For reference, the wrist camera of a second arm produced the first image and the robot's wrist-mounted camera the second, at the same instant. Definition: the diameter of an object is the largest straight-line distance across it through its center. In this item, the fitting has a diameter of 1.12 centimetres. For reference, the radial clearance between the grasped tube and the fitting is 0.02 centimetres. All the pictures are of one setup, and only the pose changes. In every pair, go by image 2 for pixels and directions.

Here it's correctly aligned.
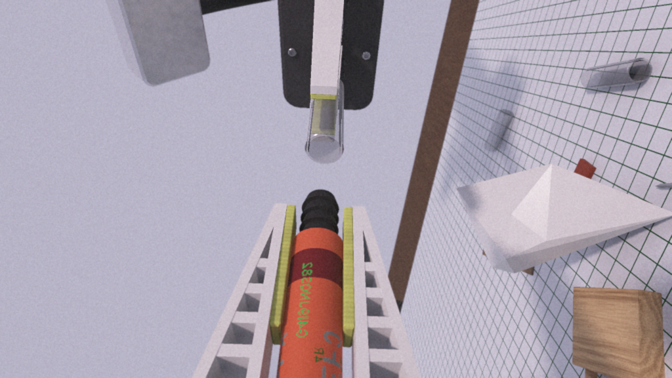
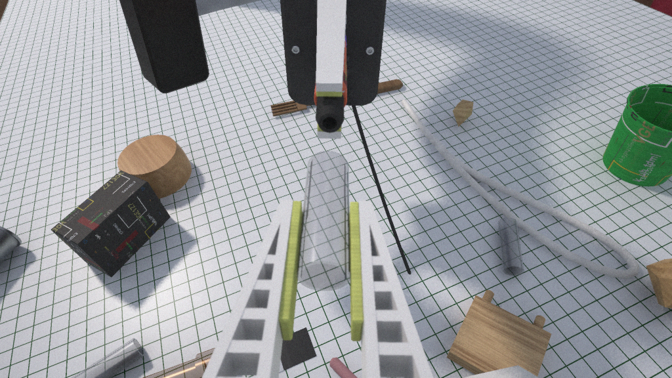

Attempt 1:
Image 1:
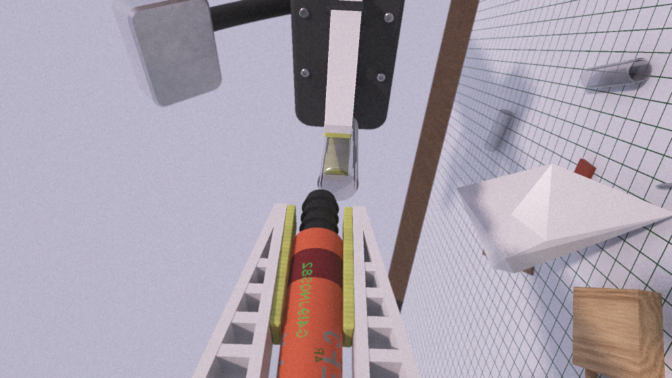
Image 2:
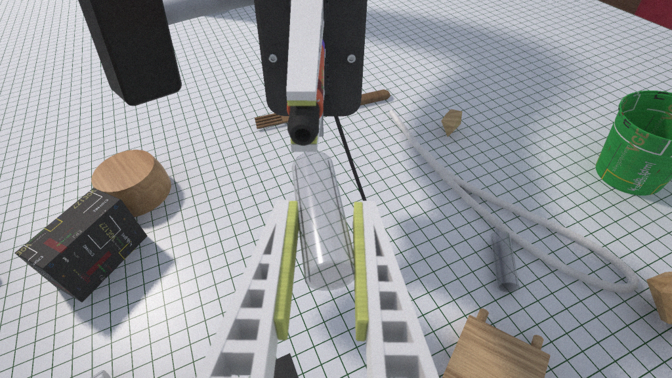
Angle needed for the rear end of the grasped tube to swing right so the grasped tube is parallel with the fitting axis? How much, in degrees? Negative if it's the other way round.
-8.5

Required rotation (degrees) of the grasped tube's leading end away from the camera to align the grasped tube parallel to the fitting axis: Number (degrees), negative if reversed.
1.2
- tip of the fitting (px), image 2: [302, 135]

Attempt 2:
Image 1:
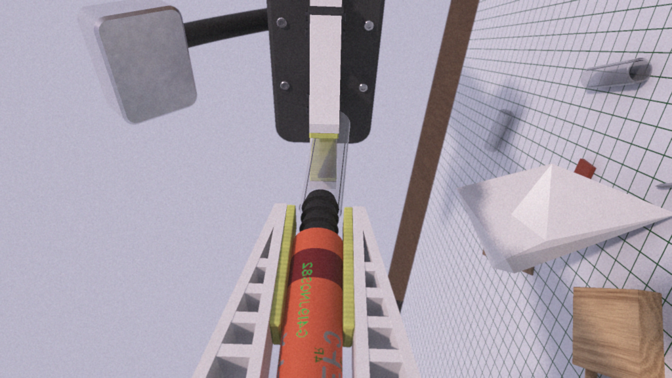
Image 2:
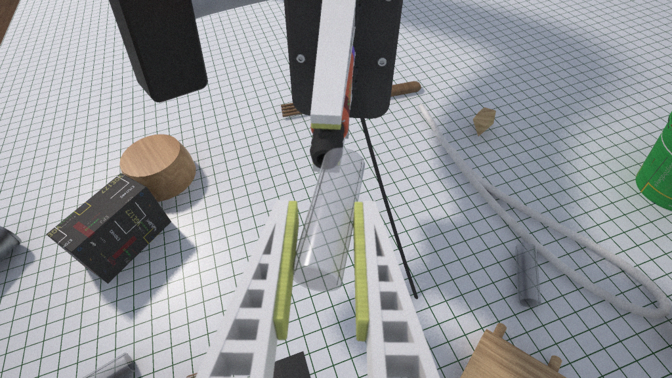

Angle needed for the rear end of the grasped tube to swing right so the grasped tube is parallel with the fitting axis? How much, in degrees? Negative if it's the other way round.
6.4

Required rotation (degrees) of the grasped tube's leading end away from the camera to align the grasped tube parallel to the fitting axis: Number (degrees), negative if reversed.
4.3
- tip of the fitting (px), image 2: [325, 159]

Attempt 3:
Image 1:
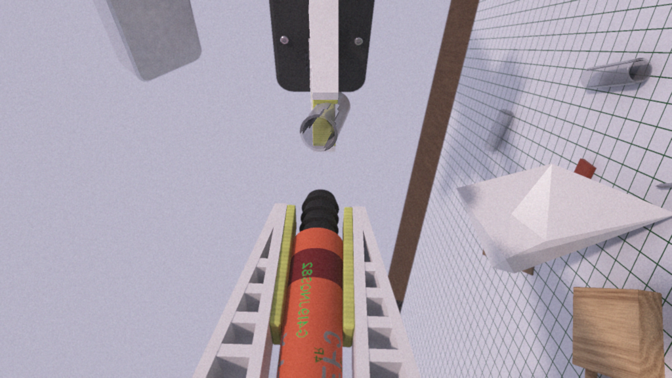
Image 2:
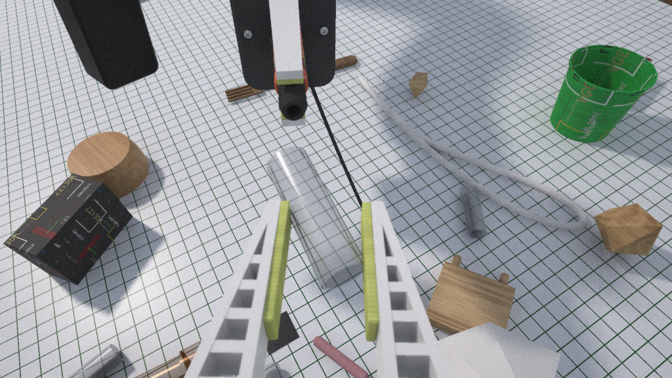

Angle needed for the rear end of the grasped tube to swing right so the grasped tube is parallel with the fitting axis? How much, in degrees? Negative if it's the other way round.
-18.3

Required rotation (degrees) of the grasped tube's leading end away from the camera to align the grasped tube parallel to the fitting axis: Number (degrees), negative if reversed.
7.7
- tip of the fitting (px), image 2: [293, 111]

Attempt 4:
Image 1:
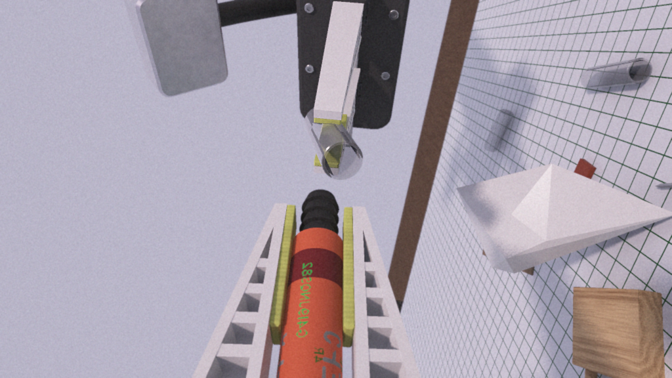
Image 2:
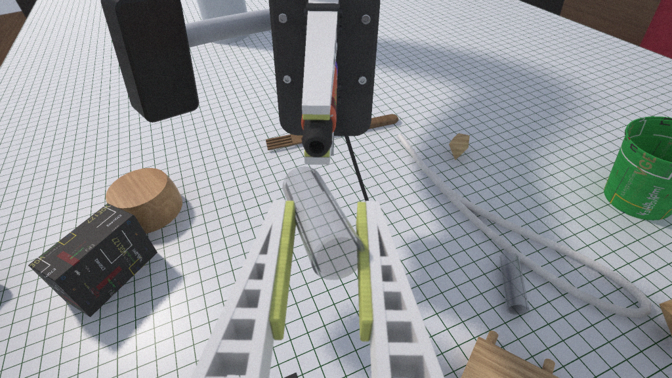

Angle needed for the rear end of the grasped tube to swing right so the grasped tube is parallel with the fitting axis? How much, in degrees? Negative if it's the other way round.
-15.2

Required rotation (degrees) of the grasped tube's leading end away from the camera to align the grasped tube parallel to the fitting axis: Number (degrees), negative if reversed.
-14.4
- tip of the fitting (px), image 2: [316, 147]
